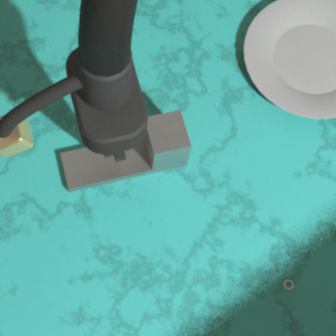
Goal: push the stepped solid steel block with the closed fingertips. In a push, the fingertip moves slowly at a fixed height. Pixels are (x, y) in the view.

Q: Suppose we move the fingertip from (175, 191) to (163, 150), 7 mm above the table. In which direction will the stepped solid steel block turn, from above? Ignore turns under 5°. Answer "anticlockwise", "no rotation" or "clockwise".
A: anticlockwise
